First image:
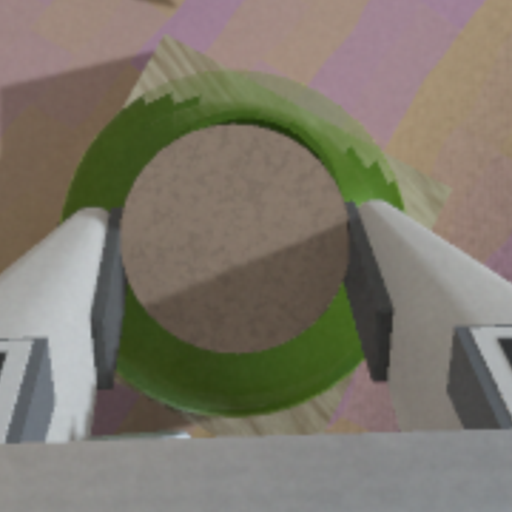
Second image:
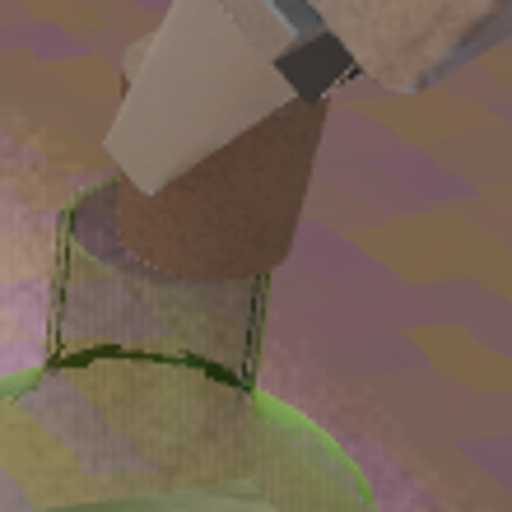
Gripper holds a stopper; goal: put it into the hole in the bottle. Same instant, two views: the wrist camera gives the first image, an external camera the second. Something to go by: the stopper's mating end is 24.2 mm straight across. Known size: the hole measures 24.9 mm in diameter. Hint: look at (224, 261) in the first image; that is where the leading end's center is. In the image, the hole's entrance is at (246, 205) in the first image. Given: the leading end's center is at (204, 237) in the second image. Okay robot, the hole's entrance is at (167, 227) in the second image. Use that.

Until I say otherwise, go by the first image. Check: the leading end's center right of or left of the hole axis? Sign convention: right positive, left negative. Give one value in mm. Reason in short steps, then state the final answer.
Leading end at (224, 261), hole at (246, 205)
Gap along the axis ≈ 3.6 mm
Pushed straight in, it lands at (223, 264)
Its miss has a component of 23.2 px left
Scale that way ≈ 7.13 px/mm
Offset = 23.2 / 7.13 = 3.3 mm
Answer: -3.3
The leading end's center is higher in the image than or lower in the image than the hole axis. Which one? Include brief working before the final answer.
Leading end at (224, 261), hole at (246, 205)
Gap along the axis ≈ 3.6 mm
Pushed straight in, it lands at (223, 264)
Its miss has a component of 59.0 px down in the image
Scale that way ≈ 7.09 px/mm
Offset = 59.0 / 7.09 = 8.3 mm
Answer: Lower
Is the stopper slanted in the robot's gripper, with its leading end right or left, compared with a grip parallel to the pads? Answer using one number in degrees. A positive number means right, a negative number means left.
-3
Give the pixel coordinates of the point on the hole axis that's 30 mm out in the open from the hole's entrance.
(260, 163)
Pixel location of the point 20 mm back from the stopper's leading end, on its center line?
(233, 242)
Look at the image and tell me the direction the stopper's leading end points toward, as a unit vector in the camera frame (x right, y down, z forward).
[-0.06, 0.09, 0.99]
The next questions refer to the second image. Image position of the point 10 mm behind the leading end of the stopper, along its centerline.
(214, 167)
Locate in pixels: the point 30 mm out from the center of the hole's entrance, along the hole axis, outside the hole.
(193, 21)
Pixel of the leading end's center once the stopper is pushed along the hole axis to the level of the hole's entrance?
(201, 261)
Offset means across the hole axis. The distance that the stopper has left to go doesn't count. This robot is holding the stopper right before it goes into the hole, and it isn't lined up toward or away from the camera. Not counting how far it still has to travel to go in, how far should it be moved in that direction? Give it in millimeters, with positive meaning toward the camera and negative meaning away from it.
-7.5 mm
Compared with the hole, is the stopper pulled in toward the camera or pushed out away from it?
Pulled in
